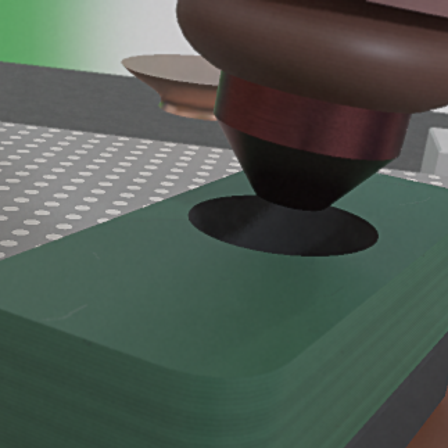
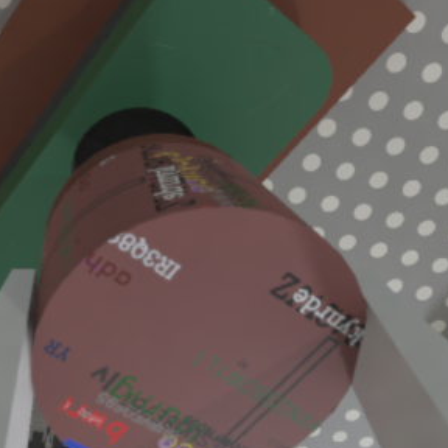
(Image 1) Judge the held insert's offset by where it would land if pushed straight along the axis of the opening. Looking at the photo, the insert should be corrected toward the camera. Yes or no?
No
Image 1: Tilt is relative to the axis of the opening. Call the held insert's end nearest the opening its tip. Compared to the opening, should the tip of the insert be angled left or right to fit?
Right.
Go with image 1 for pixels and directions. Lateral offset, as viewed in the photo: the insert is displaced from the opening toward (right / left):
Right
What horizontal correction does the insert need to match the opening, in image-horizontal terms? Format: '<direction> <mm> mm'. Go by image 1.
left 0.7 mm
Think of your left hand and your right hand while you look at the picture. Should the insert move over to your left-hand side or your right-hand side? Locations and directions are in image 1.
It should move over to the left-hand side.
